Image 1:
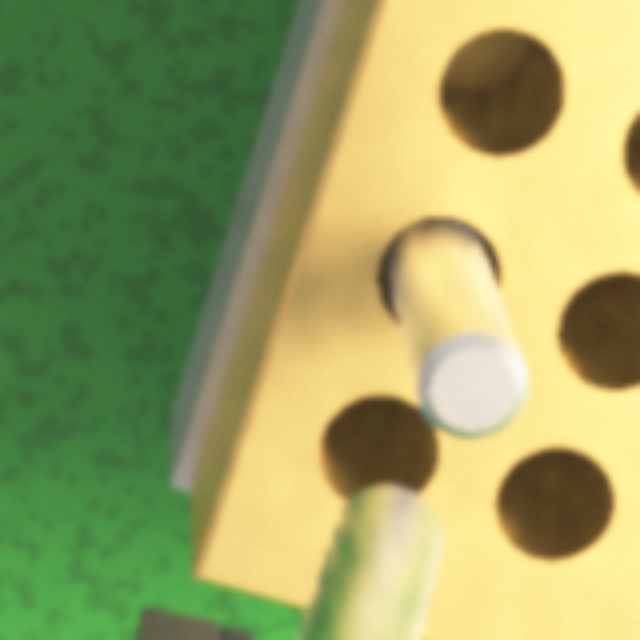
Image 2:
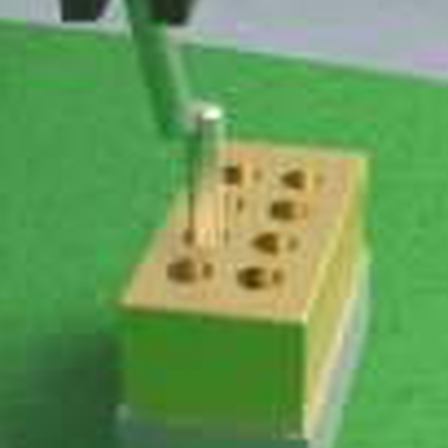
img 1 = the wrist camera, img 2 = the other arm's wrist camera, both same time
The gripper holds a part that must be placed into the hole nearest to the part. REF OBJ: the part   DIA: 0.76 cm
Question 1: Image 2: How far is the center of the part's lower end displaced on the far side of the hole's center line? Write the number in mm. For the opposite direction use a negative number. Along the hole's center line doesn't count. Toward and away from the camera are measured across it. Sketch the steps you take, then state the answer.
Image 2: tip at [177, 132], hole at [188, 271]
Image 1: tip at [390, 529], hole at [379, 452]
Let g be the gap along the axis, d the offset away from image 2's camera, and s the offset to the right in image 2
s ≈ -1.1 mm
In image 2 it looks 27.4 mm out along the axis: 0.86 g + 0.51 d = 27.4
In image 1 it looks 5.3 mm out along the axis: 0.31 g - 0.93 d + 0.21 s = 5.3
Solving: g = 29.5 mm, d = 3.9 mm
Final answer: 3.9

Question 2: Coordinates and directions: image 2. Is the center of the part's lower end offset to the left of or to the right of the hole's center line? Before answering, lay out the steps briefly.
Tip at [177, 132], hole at [188, 271]
Gap along the axis ≈ 29.6 mm
Pushed straight in, it lands at [182, 261]
Its miss has a component of 5.5 px to the left
Scale that way ≈ 4.88 px/mm
Offset = 5.5 / 4.88 = 1.1 mm
Final answer: left

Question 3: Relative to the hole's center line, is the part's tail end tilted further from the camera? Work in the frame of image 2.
no
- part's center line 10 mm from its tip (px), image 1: [371, 598]
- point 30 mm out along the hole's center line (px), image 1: [404, 584]
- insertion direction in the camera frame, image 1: [-0.02, -0.41, 0.91]
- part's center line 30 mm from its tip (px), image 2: [144, 3]
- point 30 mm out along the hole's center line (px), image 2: [183, 138]
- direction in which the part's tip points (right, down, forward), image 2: [0.13, 0.65, 0.75]
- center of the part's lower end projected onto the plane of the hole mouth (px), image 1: [367, 405]

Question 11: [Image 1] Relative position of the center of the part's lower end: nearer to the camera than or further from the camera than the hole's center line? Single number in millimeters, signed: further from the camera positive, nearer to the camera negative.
-4.0

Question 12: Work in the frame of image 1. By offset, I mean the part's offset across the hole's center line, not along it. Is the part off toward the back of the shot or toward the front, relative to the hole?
Toward the front

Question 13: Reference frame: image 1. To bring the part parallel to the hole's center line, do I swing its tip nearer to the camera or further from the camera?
further

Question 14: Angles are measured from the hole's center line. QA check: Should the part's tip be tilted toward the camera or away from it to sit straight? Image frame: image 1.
The tip should be tilted 6° away from the camera.
